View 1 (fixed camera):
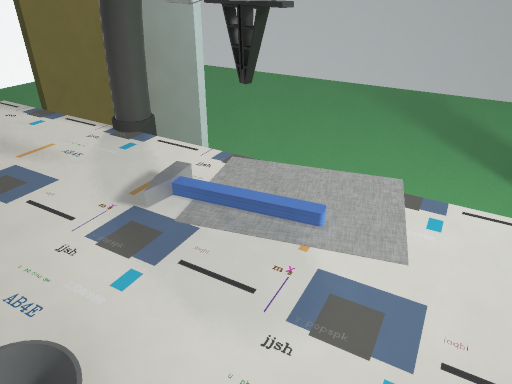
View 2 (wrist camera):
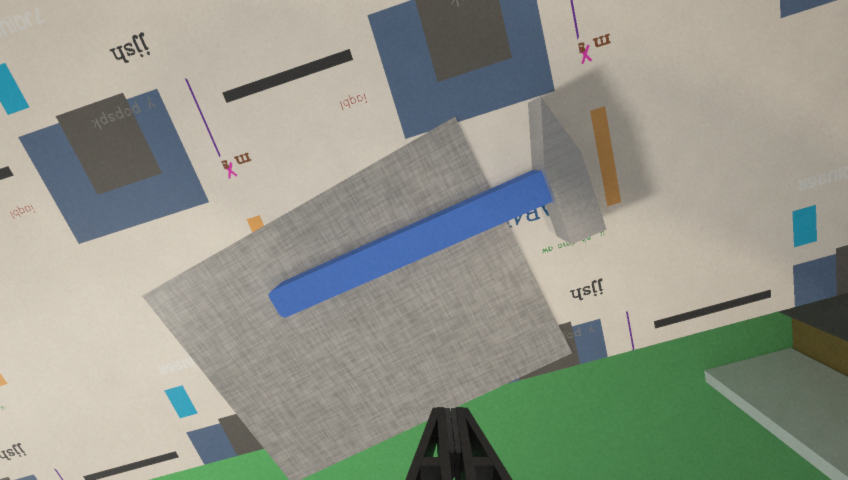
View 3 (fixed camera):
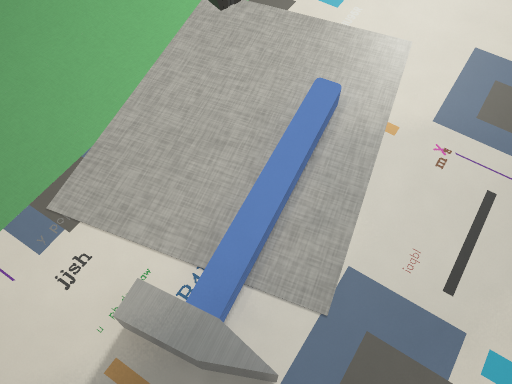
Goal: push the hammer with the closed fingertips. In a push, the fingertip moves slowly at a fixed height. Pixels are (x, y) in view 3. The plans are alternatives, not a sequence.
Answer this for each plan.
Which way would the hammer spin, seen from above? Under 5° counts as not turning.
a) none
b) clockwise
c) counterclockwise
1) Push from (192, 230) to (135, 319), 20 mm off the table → c
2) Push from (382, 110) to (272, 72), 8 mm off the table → c
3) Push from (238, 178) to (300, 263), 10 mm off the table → b
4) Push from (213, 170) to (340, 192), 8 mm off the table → b
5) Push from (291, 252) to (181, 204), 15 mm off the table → c
